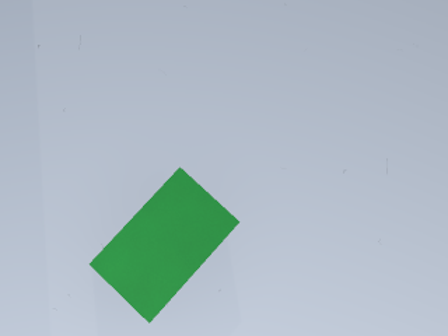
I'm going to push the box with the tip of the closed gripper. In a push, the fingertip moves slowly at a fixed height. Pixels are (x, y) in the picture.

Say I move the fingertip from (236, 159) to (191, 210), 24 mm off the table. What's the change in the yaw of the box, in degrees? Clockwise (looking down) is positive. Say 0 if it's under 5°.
0
